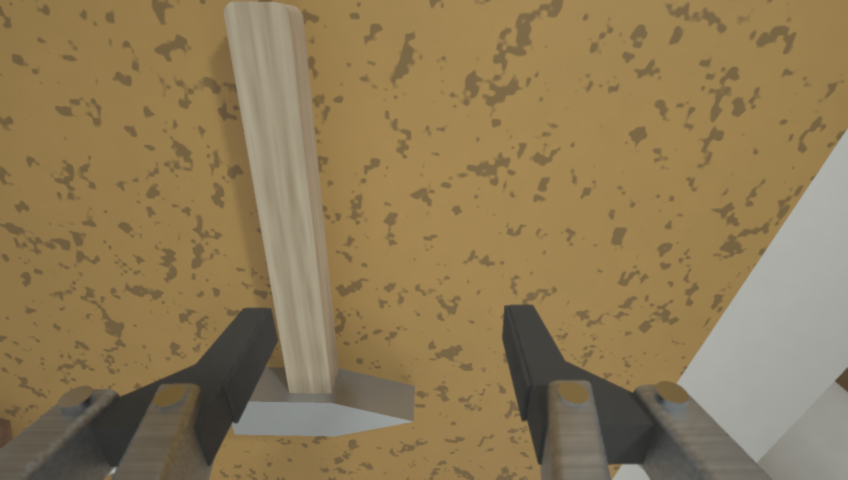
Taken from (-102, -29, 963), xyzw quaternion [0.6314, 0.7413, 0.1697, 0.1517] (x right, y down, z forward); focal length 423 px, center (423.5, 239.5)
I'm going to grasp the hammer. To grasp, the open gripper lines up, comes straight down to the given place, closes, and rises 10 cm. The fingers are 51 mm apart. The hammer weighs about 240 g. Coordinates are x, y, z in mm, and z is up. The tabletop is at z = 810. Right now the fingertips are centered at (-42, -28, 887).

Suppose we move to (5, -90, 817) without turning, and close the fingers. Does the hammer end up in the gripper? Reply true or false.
false

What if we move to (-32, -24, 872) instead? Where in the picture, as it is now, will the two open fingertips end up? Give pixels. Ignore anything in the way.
(310, 321) and (502, 319)

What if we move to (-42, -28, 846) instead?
(317, 244) and (482, 242)

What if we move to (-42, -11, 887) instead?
(352, 334) and (578, 332)

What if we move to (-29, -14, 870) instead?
(345, 333) and (530, 331)
